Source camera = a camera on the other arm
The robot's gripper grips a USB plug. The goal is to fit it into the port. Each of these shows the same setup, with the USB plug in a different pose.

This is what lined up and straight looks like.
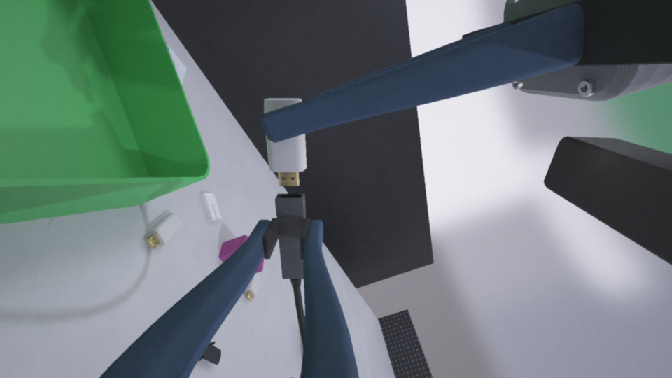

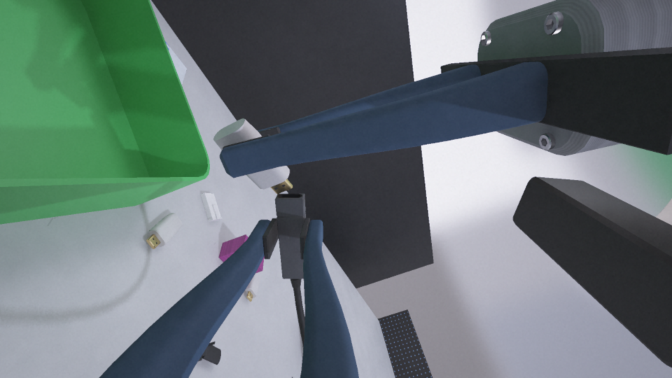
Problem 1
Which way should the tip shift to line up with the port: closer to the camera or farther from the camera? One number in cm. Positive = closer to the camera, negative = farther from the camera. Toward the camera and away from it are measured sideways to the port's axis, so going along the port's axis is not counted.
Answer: 0.23
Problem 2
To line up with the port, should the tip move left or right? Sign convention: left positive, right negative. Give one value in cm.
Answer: -0.20
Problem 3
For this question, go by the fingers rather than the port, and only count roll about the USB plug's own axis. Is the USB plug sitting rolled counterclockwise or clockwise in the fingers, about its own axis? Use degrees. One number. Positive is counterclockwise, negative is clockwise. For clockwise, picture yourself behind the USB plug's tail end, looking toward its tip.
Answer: -9
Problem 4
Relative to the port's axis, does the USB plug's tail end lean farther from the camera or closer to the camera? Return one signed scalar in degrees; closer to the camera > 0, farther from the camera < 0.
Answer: 19
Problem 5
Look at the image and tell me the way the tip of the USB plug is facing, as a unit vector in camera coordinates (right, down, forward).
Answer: [0.44, 0.61, 0.66]

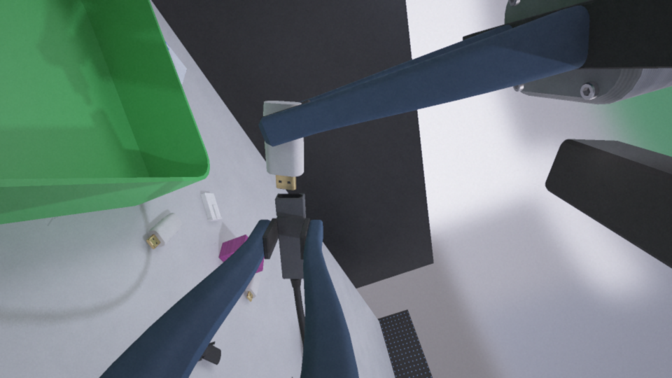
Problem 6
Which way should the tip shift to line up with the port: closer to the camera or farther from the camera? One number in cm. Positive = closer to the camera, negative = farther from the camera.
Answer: -0.10
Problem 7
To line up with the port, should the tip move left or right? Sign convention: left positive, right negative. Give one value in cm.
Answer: -0.14
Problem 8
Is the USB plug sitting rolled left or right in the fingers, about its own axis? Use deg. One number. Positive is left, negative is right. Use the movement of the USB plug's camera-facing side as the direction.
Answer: 11
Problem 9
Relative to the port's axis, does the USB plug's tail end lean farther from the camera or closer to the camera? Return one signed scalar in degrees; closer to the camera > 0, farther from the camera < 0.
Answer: 1
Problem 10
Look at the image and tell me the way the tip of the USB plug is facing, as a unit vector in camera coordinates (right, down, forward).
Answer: [-0.04, 0.91, 0.41]

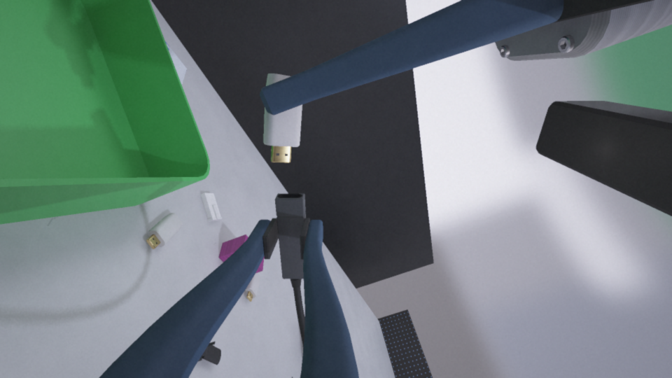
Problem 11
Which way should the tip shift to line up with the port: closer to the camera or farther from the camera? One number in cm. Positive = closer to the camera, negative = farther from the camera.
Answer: 0.68
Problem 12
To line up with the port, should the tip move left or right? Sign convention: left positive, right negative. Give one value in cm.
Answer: -0.27
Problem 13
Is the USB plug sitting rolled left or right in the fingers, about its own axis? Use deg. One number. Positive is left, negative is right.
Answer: -27
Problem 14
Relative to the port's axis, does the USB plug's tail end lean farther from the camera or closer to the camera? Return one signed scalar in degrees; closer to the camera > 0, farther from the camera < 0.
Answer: -8
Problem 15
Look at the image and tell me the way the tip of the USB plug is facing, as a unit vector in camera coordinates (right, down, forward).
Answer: [-0.10, 0.97, 0.24]

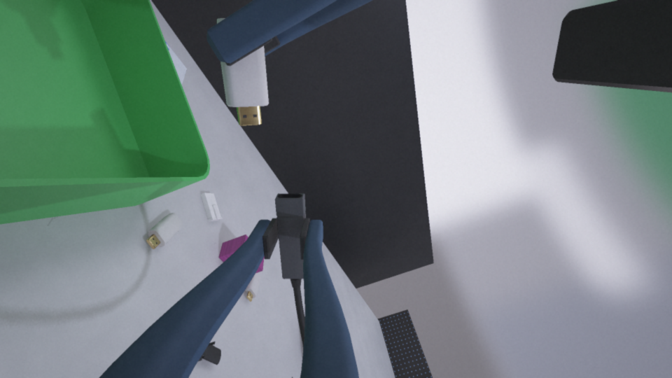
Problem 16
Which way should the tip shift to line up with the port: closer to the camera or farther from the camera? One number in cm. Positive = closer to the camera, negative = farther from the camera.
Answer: 0.38
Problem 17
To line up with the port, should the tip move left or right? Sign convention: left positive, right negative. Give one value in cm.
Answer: -1.25
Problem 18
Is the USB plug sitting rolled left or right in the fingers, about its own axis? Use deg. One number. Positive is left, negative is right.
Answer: -24
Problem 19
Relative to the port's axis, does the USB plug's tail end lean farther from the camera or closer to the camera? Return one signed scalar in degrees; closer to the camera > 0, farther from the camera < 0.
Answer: 0
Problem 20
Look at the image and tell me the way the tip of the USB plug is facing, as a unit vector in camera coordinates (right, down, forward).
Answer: [-0.01, 0.92, 0.40]

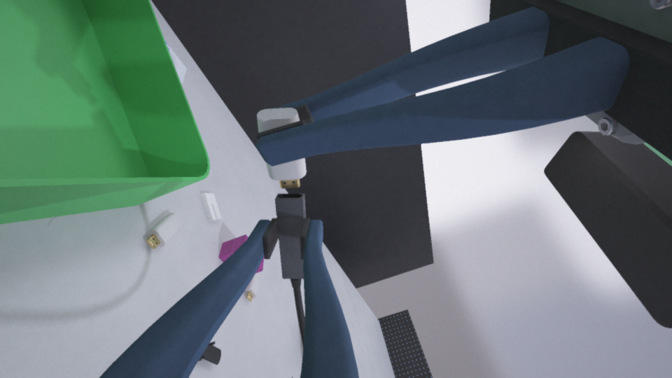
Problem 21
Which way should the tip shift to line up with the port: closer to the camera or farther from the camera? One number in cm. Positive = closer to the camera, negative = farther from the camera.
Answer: 0.19
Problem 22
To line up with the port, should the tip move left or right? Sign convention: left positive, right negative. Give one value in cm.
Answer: 0.04
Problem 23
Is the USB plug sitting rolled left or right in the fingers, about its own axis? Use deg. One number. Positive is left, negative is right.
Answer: -6
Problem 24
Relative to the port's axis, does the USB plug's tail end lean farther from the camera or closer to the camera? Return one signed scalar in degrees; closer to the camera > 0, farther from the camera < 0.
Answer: 21
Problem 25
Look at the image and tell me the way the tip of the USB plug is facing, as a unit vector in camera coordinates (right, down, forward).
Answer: [0.01, 0.71, 0.70]
